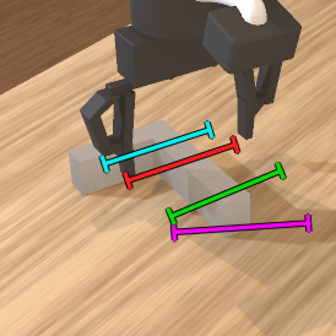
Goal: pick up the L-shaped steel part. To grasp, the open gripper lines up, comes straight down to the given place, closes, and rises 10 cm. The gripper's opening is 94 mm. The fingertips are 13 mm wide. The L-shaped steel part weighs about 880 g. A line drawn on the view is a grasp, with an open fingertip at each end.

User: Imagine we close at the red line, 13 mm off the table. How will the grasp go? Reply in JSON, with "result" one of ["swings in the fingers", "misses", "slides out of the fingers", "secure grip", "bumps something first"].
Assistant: {"result": "secure grip"}
